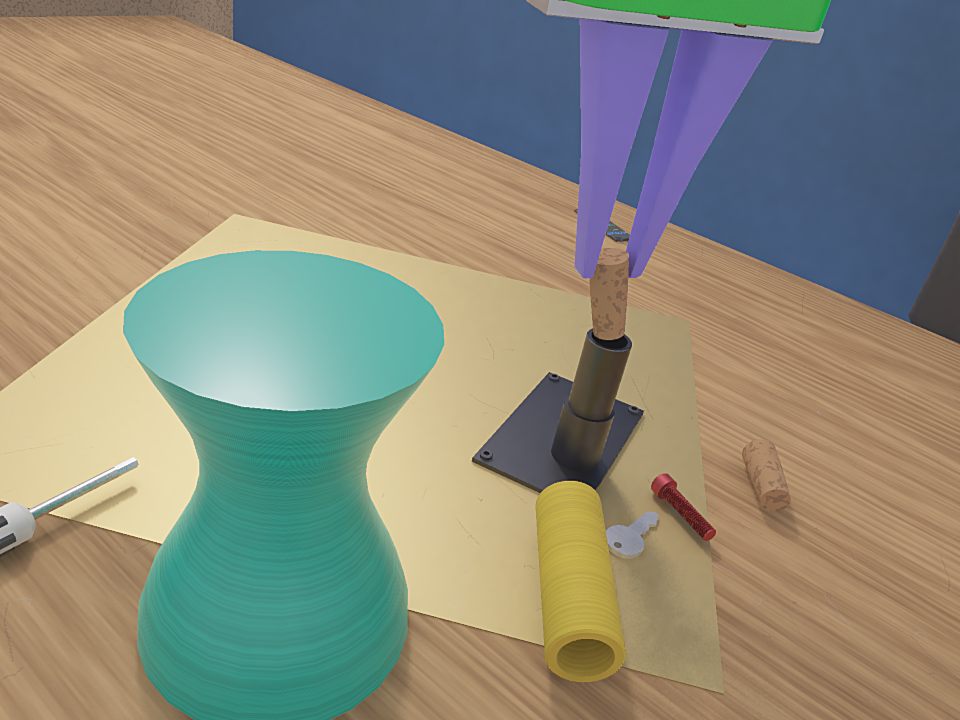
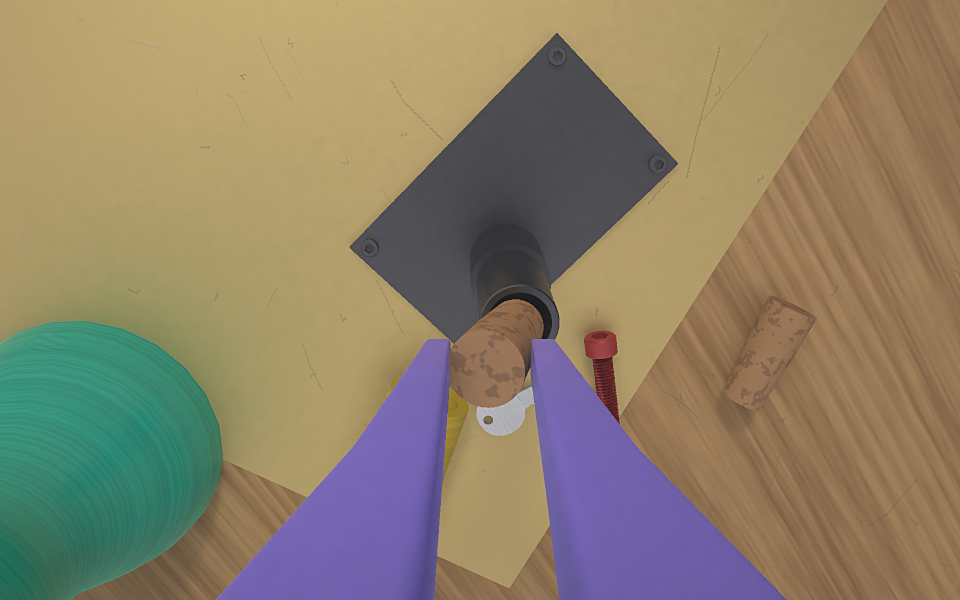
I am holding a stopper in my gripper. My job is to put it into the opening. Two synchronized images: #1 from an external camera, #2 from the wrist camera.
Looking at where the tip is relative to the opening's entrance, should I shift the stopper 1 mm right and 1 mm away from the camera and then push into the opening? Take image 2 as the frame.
No. Tilt the stopper's rear end 13 deg right and 7 deg away from the camera, pivoting on its tip. Then make that move, and guide it straight in.
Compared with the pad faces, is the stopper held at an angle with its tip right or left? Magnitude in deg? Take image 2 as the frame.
13 deg right
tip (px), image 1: [608, 331]
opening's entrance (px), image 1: [609, 338]
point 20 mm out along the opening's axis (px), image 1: [619, 303]
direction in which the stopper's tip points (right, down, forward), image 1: [0.09, 0.84, 0.53]
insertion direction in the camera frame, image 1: [-0.16, 0.84, 0.52]
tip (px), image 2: [516, 326]
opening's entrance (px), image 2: [519, 323]
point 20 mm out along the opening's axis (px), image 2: [524, 348]
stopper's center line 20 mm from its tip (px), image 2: [502, 345]
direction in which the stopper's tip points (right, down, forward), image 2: [0.22, -0.22, 0.95]
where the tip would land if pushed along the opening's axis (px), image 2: [515, 322]
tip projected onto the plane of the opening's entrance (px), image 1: [607, 338]
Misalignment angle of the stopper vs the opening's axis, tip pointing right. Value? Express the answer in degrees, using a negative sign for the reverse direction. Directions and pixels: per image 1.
14
